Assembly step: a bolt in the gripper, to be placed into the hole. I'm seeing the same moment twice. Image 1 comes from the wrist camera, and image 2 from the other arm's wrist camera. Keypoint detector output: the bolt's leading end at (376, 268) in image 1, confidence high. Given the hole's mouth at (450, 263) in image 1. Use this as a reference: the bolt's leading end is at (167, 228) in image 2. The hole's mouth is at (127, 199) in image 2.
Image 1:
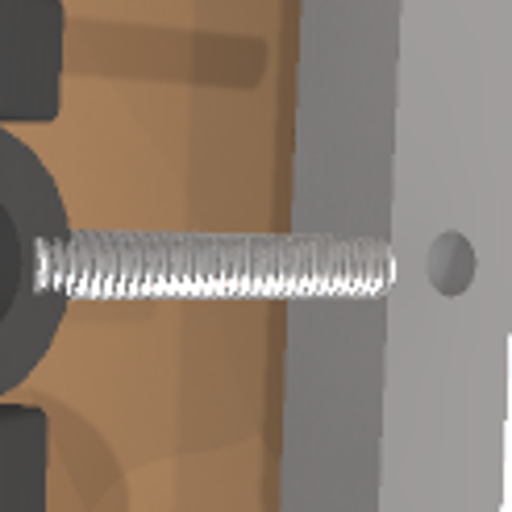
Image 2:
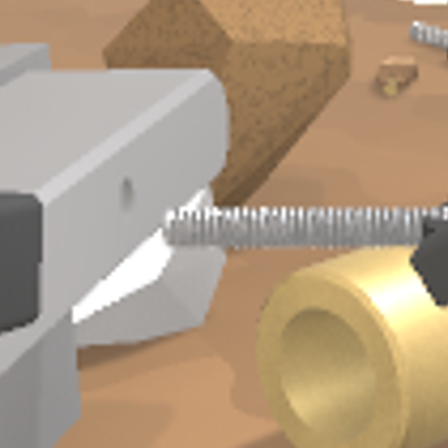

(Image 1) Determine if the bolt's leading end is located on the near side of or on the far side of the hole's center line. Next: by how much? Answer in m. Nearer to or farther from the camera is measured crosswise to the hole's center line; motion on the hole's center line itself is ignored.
0.0037 m to the far side

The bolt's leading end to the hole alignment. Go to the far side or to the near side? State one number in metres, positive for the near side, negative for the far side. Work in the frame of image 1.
0.0037

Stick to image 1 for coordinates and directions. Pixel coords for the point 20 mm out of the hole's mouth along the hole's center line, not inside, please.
(266, 260)

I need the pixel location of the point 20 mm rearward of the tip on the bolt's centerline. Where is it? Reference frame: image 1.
(184, 266)

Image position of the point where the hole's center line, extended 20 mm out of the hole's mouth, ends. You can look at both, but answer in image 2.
(288, 198)

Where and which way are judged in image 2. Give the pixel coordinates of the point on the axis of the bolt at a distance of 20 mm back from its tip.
(329, 227)

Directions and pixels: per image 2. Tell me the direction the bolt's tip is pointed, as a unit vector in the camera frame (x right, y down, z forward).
[-0.98, 0.01, 0.18]

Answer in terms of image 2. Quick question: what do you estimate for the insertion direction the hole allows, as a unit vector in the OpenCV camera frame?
[-0.98, 0.01, 0.18]

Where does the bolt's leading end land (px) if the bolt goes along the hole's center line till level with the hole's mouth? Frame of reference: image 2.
(131, 228)

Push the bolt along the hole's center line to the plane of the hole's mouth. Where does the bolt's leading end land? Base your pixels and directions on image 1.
(415, 269)
